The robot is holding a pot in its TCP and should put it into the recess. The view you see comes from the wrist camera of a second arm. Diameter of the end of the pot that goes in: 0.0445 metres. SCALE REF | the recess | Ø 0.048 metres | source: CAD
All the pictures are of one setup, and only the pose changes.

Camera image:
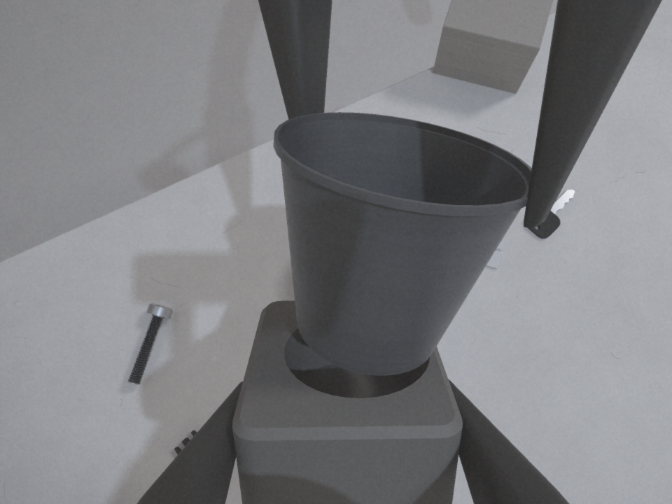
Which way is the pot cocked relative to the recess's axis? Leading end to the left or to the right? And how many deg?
9° left
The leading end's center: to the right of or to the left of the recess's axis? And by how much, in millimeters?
3 mm right
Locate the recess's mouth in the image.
(356, 348)
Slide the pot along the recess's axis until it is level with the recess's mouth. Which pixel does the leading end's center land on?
(365, 351)

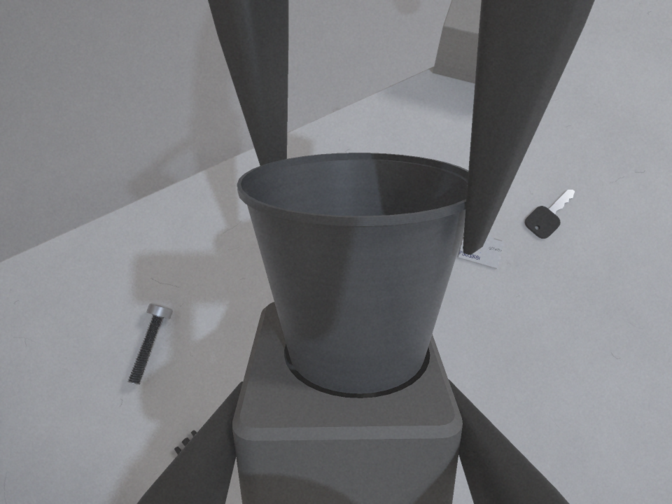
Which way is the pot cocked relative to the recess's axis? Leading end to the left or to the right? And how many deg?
0°
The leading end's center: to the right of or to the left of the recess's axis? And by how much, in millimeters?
0 mm
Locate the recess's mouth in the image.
(356, 348)
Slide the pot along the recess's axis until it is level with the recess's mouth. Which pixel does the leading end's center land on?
(356, 348)

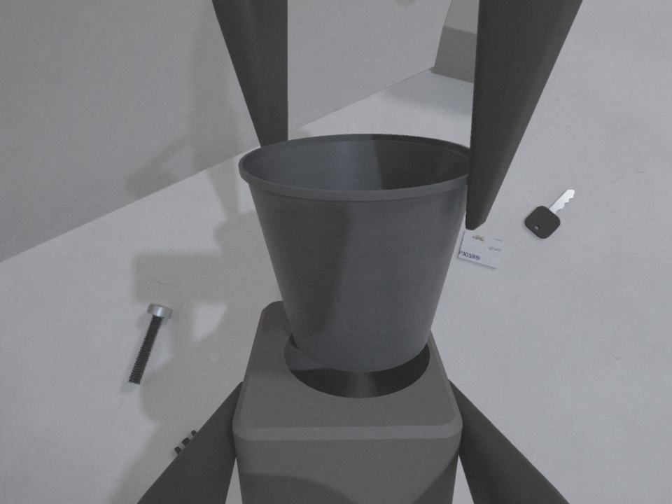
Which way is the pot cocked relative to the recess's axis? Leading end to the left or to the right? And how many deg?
1° right
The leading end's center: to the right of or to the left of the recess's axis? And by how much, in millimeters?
1 mm right
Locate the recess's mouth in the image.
(356, 348)
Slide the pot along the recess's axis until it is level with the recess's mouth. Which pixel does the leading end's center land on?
(360, 343)

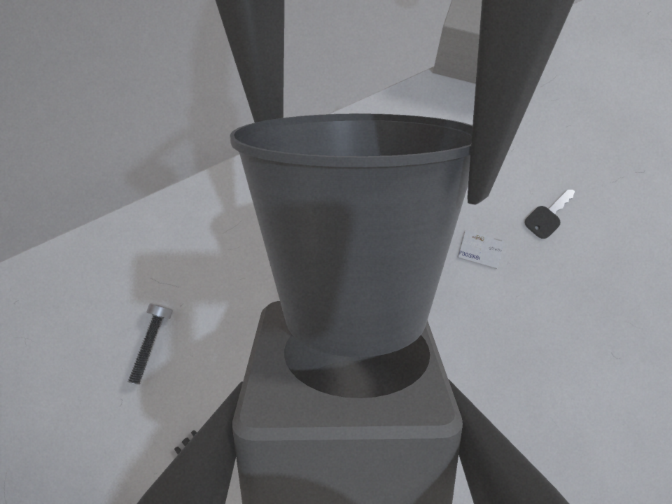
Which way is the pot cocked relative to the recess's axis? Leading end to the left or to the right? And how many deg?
0°
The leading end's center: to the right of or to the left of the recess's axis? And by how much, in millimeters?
0 mm
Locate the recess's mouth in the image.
(356, 348)
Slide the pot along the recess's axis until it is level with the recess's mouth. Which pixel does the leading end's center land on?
(355, 349)

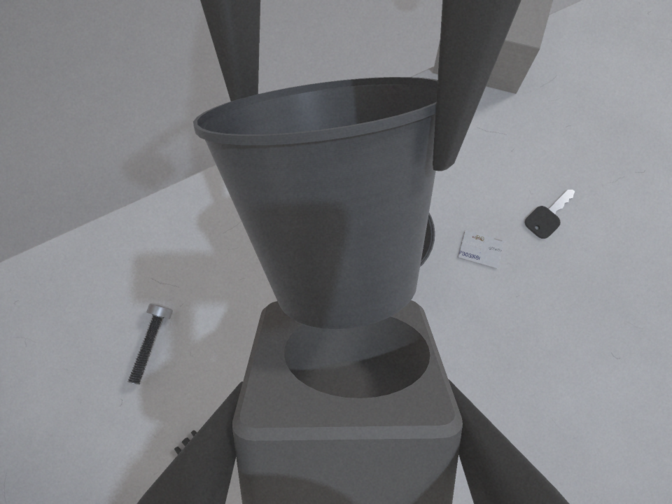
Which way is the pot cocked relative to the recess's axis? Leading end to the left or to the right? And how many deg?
6° right
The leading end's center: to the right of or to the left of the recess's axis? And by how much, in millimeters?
3 mm left
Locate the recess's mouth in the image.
(356, 348)
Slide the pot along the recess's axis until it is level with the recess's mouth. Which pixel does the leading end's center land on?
(346, 342)

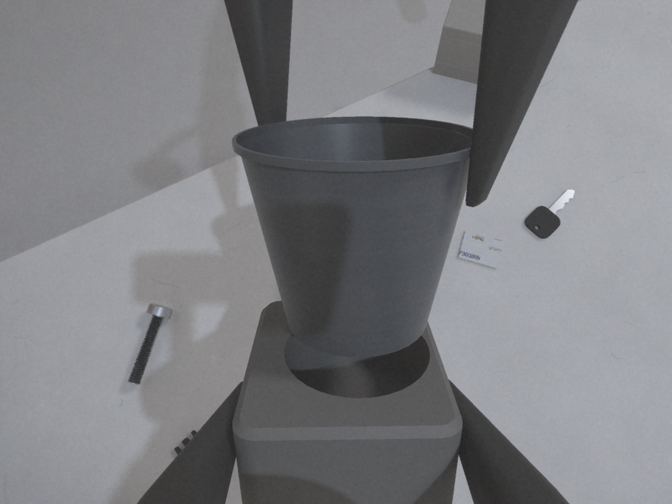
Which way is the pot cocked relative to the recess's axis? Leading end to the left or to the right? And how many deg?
0°
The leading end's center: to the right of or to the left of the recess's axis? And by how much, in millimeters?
0 mm
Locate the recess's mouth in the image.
(356, 348)
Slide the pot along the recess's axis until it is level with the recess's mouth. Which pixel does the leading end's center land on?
(356, 346)

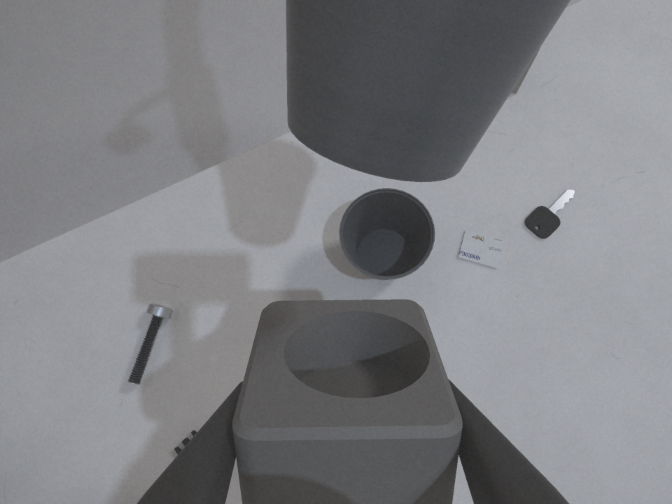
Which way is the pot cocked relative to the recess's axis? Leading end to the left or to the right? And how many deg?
14° left
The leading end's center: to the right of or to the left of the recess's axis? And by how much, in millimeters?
4 mm right
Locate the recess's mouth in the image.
(356, 348)
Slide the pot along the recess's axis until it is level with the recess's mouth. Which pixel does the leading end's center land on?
(370, 369)

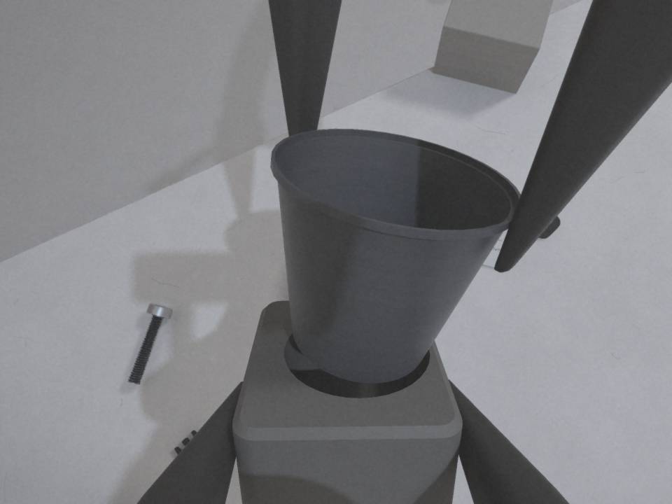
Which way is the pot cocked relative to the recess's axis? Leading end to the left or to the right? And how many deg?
10° left
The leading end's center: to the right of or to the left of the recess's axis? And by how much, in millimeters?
1 mm right
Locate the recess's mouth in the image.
(356, 348)
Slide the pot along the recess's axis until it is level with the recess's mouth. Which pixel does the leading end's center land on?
(358, 343)
